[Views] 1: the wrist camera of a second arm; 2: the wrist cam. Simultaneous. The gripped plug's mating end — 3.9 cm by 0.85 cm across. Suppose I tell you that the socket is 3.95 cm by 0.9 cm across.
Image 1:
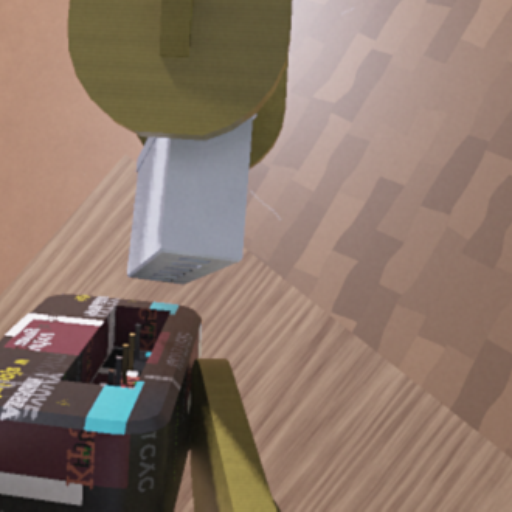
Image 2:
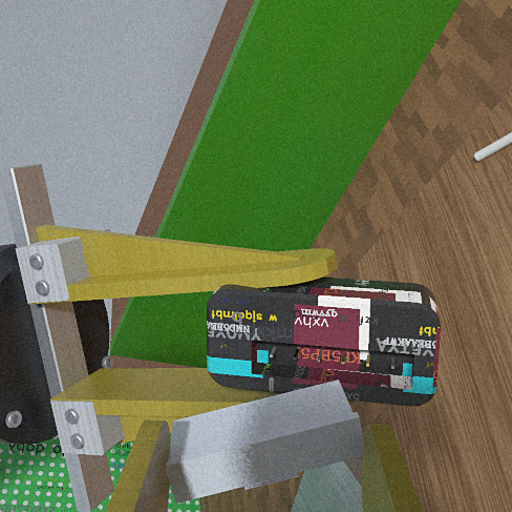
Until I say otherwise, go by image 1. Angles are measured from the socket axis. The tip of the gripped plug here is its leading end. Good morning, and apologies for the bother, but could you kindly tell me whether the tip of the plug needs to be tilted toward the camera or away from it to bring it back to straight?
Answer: Away
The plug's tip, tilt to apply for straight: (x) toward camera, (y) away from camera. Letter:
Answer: y
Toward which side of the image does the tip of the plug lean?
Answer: Left
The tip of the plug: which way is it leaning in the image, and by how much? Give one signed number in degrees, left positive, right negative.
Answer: 3.0°
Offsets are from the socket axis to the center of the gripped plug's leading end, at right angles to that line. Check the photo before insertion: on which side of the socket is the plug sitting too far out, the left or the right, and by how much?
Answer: The right, 6.3 mm
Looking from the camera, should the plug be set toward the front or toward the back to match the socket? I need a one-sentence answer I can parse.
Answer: It should be set toward the back.
